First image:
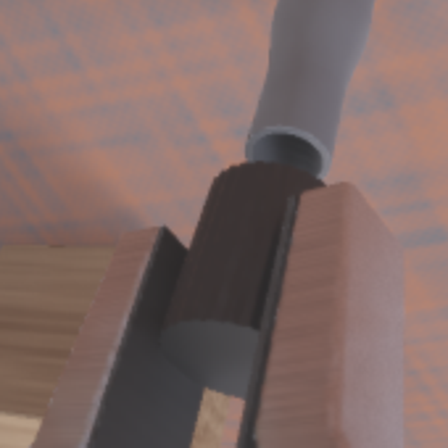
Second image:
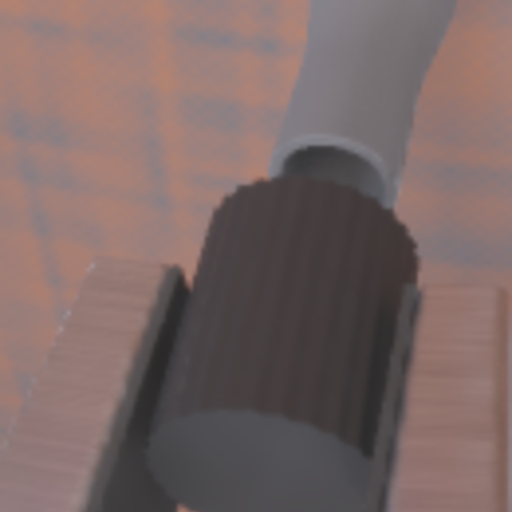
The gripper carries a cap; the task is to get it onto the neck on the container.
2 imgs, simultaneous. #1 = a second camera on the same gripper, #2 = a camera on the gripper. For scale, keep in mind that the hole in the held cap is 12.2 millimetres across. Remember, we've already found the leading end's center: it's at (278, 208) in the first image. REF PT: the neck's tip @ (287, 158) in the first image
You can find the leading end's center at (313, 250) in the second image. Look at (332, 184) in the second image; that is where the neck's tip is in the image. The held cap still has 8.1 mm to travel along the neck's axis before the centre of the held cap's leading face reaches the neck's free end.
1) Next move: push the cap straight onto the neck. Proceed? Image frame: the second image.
Yes. It's lined up and straight, so slide it straight on.
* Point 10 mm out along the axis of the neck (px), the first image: (273, 217)
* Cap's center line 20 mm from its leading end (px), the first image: (241, 346)
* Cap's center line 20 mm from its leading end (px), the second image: (272, 454)
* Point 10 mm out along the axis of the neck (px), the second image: (309, 271)
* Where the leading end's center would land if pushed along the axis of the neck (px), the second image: (331, 180)
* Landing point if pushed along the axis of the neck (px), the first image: (289, 161)

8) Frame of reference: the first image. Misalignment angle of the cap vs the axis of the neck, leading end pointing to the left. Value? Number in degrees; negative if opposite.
-1.4
